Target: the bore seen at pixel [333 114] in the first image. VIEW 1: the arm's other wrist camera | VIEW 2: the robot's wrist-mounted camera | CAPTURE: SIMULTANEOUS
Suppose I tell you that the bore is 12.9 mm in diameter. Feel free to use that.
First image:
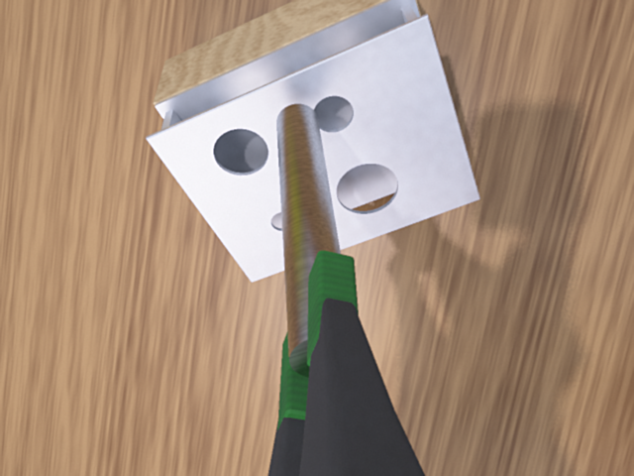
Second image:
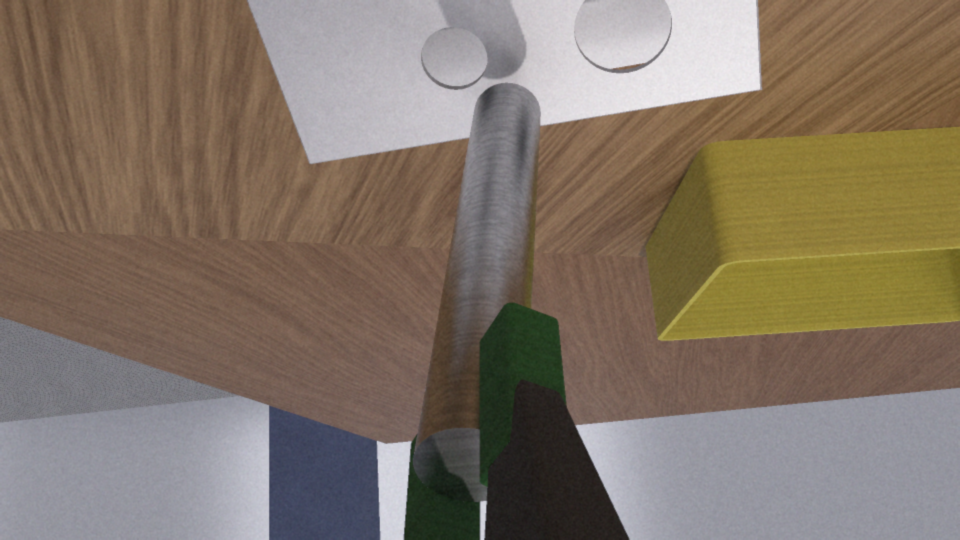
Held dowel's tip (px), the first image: (297, 122)
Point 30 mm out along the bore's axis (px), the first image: (344, 168)
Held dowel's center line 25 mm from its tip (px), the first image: (302, 170)
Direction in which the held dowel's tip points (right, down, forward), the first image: [-0.08, -0.65, 0.76]
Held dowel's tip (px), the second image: (507, 113)
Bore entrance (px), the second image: (454, 59)
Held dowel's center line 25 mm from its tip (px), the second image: (499, 184)
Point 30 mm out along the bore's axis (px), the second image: (436, 134)
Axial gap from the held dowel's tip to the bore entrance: 10.6 mm
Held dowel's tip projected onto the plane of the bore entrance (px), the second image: (510, 88)
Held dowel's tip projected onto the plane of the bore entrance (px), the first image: (295, 105)

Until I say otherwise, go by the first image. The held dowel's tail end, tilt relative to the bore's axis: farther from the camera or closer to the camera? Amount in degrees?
0 degrees

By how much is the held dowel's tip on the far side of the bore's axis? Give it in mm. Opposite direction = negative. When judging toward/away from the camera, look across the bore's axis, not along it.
-5.3
